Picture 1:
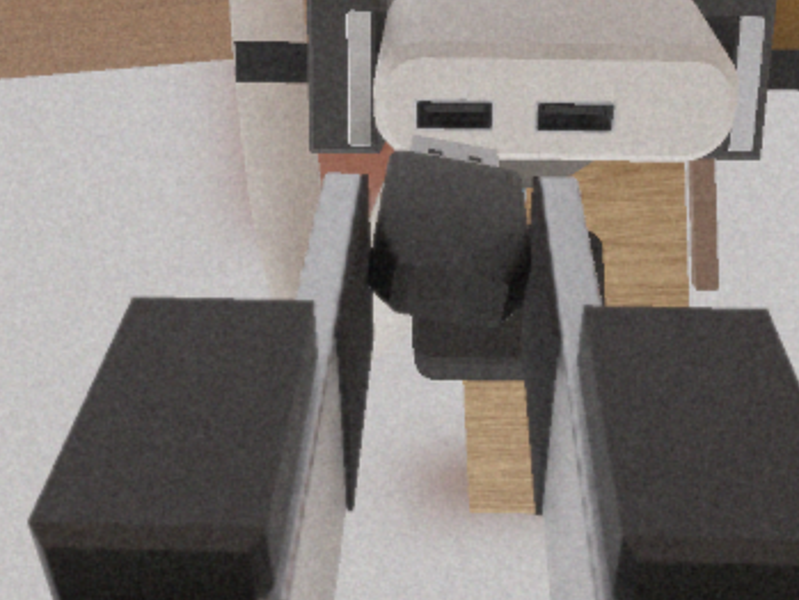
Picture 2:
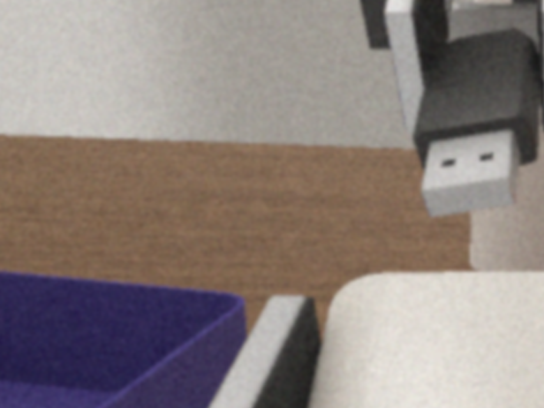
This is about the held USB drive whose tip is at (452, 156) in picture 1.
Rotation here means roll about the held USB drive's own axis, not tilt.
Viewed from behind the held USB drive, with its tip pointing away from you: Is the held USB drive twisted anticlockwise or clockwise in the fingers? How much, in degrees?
10° clockwise
